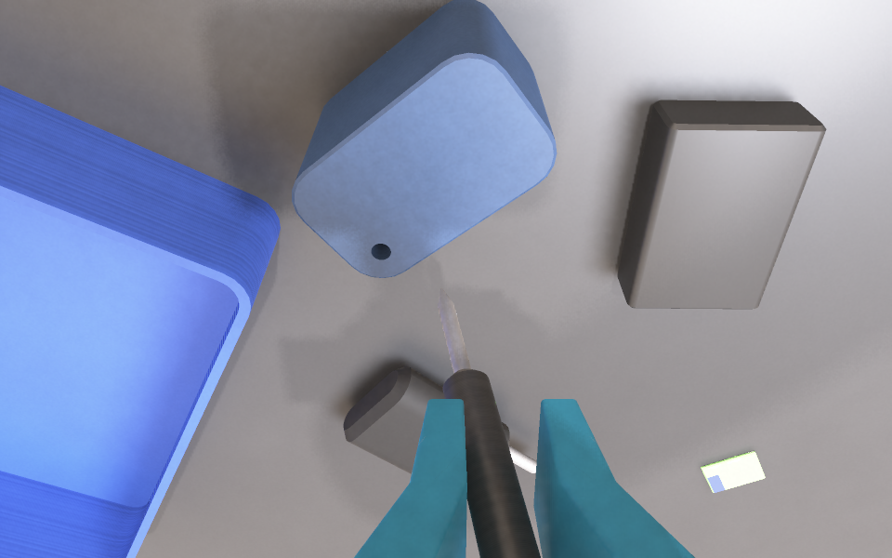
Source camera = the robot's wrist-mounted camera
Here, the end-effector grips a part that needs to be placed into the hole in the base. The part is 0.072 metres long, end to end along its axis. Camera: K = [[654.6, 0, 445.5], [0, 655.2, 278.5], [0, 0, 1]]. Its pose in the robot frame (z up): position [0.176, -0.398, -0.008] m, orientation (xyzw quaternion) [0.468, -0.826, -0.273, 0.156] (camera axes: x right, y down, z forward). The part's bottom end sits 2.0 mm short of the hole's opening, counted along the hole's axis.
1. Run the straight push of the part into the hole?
Not yet. Swing the part's tail end 11 degrees left and 6 degrees towards the camera, pivoting on its tip. Move the part 0.0130 m left and 0.0070 m towards the camera. Then guide it straight in.
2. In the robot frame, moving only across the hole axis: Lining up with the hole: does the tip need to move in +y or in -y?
+y
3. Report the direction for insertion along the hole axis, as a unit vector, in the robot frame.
[0.00, 0.00, -1.00]
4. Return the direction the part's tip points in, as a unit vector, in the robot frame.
[0.19, 0.09, -0.98]
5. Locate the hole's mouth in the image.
(381, 251)
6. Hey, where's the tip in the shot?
(441, 289)
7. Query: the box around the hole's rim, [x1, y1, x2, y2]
[371, 243, 391, 259]
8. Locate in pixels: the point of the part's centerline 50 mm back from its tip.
(498, 511)
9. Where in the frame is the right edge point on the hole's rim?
(391, 252)
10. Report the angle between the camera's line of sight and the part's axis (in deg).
45 degrees
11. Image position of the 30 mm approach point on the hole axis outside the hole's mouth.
(367, 353)
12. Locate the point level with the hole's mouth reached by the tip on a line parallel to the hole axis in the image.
(441, 283)
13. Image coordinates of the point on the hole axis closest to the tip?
(380, 257)
